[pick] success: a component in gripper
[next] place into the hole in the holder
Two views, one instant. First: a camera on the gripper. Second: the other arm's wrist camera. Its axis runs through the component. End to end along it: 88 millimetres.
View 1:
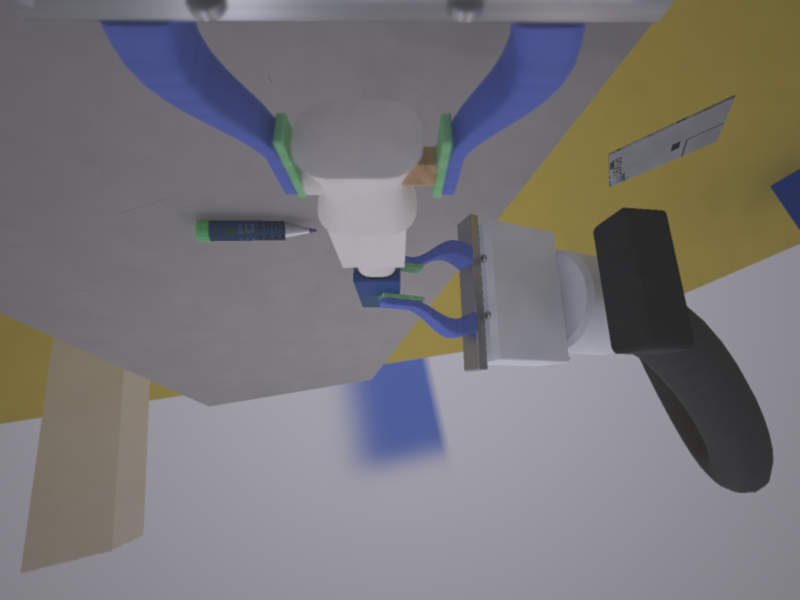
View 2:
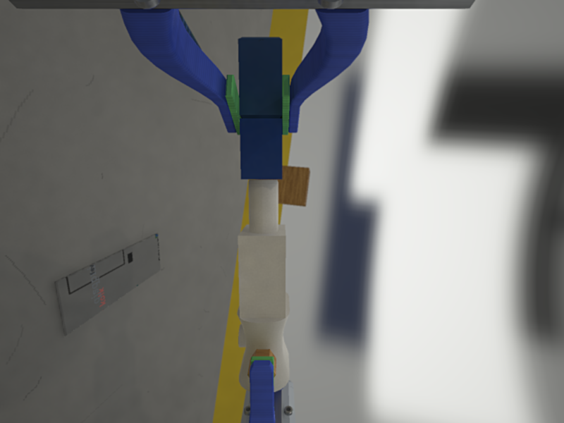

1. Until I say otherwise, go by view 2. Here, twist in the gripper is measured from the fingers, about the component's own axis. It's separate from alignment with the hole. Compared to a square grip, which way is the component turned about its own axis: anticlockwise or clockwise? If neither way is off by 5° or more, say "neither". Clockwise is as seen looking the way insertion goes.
neither

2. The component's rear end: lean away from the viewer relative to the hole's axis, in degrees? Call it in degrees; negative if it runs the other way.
0
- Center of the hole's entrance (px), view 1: (376, 265)
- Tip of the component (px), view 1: (376, 265)
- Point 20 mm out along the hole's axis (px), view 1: (374, 248)
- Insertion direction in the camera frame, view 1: [-0.01, 0.26, 0.96]
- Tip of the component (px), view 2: (263, 179)
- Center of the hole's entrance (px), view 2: (263, 179)
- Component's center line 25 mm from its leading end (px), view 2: (264, 236)
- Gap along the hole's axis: 0.2 mm
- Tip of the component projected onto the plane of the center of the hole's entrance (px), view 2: (263, 179)
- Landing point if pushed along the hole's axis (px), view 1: (376, 265)
